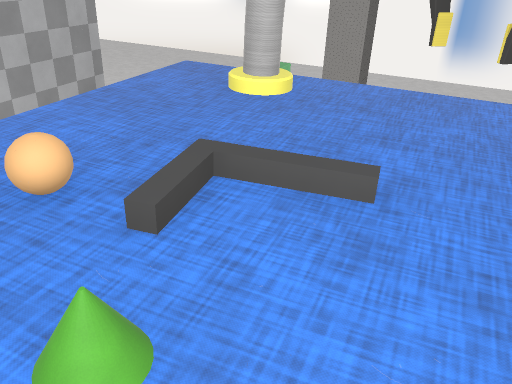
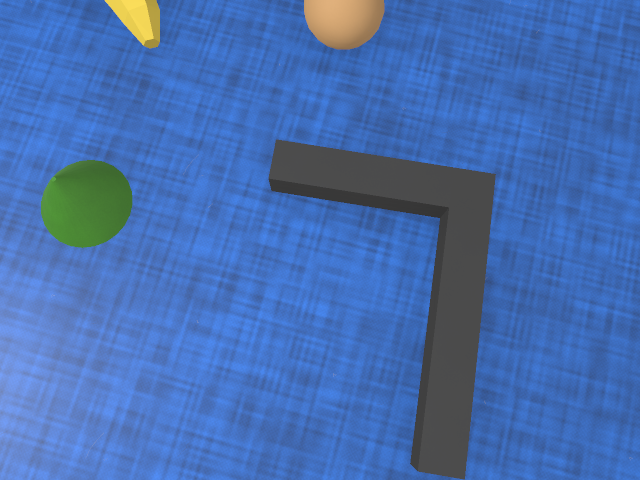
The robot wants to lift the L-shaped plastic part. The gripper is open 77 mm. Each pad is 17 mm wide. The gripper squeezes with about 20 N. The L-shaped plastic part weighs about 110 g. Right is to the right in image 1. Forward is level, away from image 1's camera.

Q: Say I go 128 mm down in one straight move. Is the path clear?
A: No.
